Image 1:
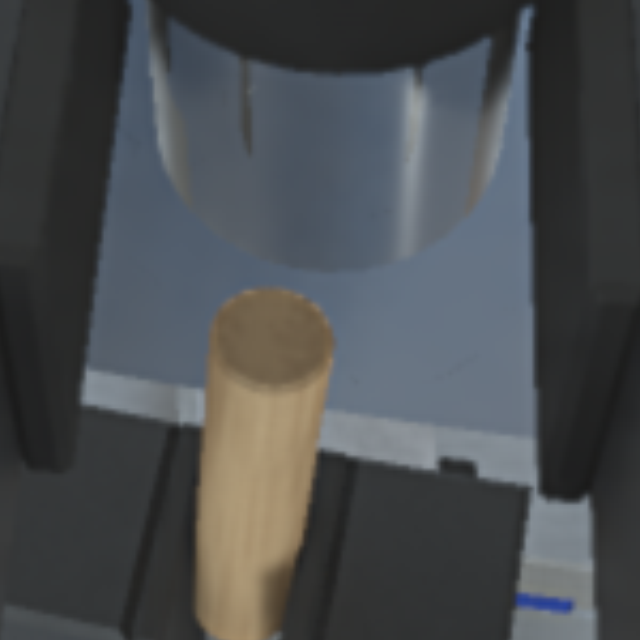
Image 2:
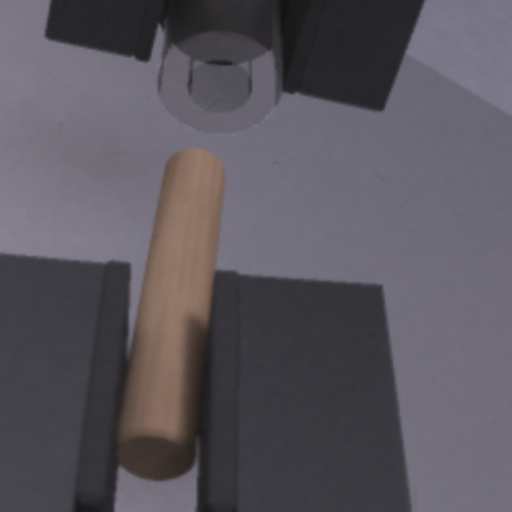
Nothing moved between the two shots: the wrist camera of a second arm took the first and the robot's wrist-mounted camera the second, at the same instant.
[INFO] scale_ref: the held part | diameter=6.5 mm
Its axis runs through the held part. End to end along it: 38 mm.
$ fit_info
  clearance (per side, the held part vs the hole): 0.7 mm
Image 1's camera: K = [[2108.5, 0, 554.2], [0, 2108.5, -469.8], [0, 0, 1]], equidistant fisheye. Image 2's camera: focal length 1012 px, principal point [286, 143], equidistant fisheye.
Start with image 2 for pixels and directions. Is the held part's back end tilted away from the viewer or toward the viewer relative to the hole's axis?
Toward
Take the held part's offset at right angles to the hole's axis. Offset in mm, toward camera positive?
2 mm
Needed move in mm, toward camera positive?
-2 mm
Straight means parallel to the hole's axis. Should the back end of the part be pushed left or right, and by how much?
Right, 3°
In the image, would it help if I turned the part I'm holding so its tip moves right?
No
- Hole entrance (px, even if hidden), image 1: [329, 125]
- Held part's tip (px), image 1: [272, 337]
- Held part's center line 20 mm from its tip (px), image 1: [253, 494]
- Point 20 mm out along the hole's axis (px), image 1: [322, 320]
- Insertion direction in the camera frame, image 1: [0.10, -0.74, -0.67]
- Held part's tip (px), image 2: [195, 171]
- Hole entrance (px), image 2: [219, 86]
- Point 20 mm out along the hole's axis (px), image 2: [214, 195]
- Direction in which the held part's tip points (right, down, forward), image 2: [0.02, -0.56, 0.83]
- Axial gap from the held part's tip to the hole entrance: 19 mm
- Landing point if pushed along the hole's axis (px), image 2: [202, 71]
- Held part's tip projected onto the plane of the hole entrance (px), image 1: [269, 154]
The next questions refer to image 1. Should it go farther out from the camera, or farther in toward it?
Farther out from the camera, 2 mm.
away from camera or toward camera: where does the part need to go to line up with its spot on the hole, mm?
away from camera, 2 mm
